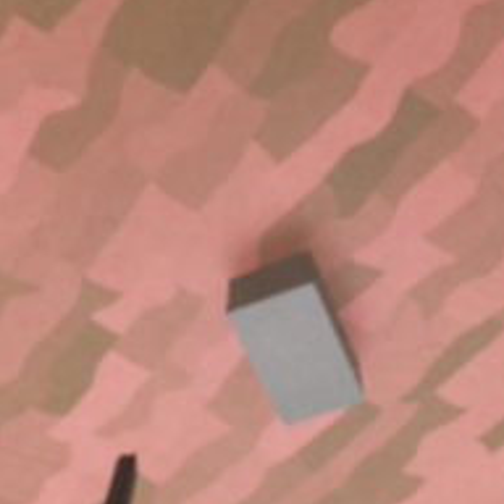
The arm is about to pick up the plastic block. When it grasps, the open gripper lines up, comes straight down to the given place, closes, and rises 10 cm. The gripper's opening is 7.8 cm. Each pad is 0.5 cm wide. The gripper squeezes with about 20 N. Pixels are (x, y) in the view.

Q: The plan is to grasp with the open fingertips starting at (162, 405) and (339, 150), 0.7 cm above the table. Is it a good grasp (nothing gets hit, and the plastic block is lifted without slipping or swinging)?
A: No
